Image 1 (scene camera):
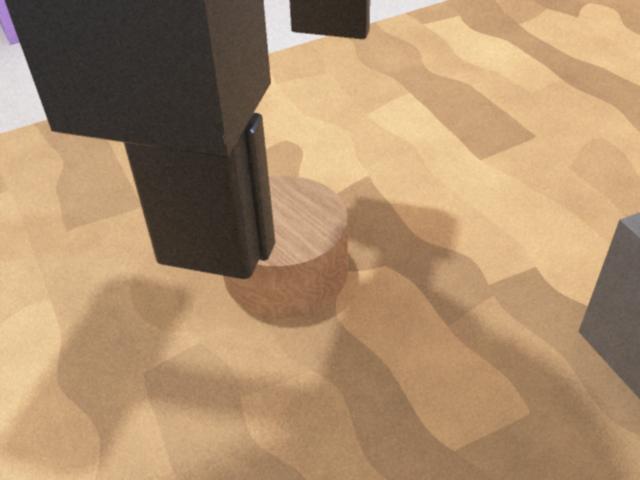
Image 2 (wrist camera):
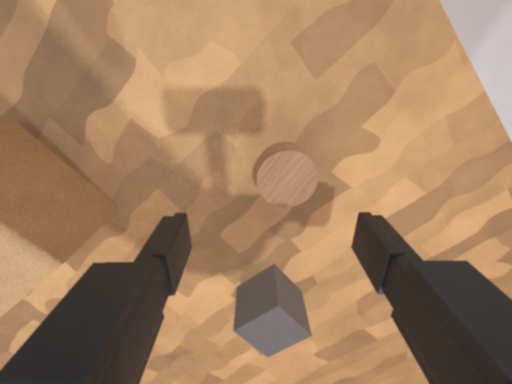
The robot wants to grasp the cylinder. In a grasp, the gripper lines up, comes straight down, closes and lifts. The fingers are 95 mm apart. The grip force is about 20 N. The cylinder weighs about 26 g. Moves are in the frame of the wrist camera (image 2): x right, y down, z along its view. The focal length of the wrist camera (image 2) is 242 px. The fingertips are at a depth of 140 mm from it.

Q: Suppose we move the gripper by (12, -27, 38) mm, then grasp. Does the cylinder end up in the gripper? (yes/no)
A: no

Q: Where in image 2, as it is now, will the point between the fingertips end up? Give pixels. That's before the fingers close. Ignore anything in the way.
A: (285, 186)

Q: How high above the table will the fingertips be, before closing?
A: 33 mm
